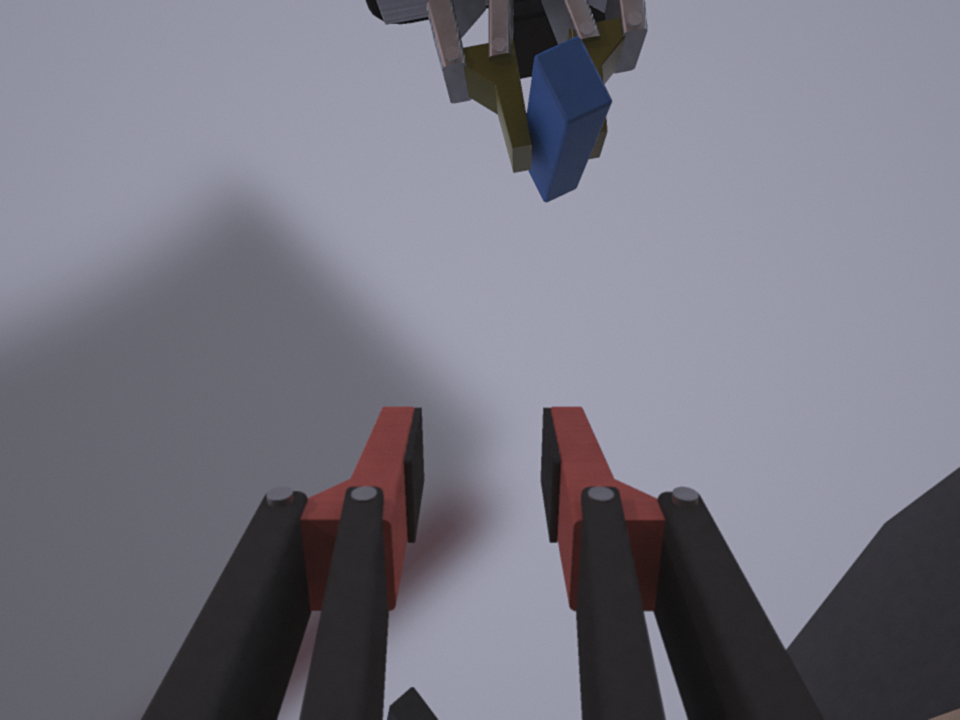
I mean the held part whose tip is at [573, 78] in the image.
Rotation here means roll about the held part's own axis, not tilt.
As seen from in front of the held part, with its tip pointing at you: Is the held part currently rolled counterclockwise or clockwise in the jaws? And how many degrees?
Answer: 16° counterclockwise
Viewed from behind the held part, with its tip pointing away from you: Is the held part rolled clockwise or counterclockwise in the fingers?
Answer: clockwise
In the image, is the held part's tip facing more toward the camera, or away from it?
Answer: toward
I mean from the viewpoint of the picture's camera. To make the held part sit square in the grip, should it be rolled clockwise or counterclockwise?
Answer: clockwise
